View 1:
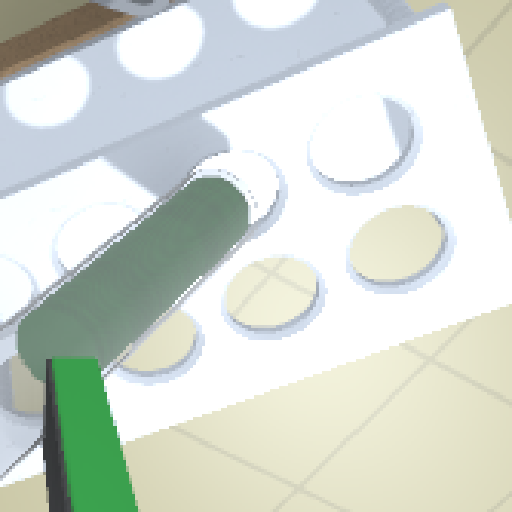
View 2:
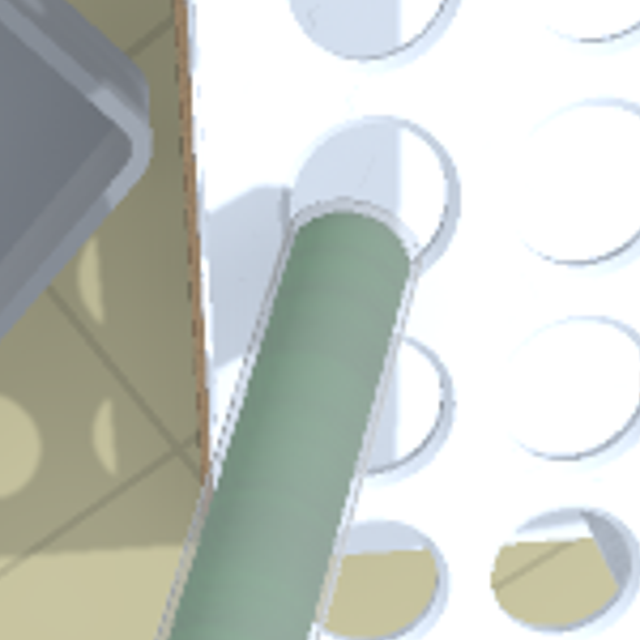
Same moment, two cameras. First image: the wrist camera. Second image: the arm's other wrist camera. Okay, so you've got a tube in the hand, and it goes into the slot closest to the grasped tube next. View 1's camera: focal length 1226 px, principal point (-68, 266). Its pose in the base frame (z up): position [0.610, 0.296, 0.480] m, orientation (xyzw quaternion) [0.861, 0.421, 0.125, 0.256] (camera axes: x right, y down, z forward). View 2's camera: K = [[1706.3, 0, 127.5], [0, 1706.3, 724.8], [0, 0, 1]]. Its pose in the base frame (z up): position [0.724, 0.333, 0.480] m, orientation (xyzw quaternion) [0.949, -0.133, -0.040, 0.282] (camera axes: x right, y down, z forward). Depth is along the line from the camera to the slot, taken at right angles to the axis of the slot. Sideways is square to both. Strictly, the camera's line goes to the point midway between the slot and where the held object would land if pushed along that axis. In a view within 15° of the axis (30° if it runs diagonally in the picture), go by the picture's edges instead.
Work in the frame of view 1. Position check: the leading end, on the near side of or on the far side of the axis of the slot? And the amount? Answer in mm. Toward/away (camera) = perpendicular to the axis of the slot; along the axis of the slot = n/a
near side, 2.4 mm
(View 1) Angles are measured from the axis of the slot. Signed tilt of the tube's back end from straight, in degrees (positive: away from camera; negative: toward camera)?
-20.5°
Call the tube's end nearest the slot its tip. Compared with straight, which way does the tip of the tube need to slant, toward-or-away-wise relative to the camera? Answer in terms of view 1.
Toward the camera
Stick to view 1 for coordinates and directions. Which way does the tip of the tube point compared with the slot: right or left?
Right
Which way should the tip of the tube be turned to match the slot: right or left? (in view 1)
Left
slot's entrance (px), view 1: (231, 199)
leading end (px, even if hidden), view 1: (218, 207)
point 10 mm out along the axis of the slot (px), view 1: (242, 227)
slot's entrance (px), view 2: (370, 208)
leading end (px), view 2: (354, 245)
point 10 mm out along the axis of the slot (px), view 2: (381, 234)
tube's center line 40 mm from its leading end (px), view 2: (269, 532)
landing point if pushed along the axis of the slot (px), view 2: (349, 232)
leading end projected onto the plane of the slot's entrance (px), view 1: (213, 194)
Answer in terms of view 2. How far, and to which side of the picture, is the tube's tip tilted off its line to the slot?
27.5° to the right
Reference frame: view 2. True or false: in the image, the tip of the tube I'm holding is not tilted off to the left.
True
